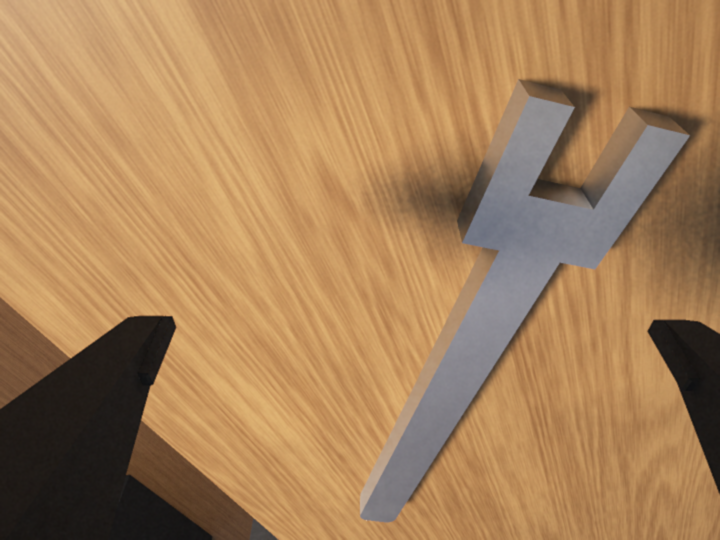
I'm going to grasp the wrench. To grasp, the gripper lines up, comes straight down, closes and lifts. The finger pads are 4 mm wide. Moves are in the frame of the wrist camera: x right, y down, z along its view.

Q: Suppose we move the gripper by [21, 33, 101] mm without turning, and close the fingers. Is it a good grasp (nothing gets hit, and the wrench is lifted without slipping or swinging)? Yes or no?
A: Yes

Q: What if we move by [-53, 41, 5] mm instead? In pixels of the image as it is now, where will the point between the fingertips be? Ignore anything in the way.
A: [188, 491]

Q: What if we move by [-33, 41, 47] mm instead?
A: [295, 434]

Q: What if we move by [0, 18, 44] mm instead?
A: [396, 364]

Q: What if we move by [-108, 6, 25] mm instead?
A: [15, 336]

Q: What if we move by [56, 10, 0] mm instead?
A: [655, 366]

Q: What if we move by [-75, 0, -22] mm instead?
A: [16, 333]

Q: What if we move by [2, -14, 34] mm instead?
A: [405, 264]
